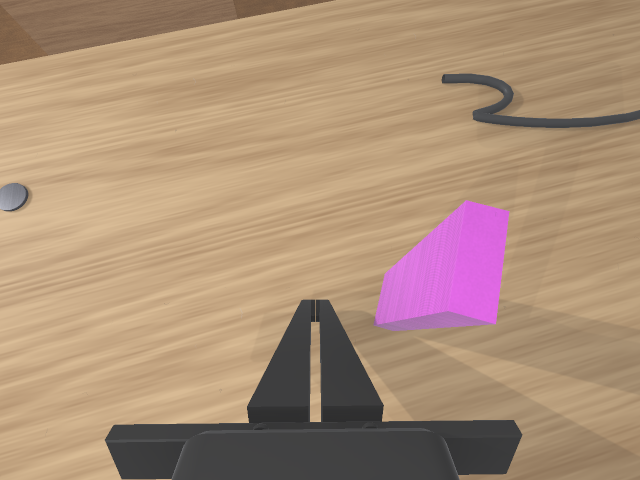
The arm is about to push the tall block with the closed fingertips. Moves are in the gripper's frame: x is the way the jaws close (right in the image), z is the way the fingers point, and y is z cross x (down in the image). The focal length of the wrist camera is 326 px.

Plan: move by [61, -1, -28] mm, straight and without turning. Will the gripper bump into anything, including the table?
Yes

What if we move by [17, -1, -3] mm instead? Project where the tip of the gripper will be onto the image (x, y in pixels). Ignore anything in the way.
[346, 304]
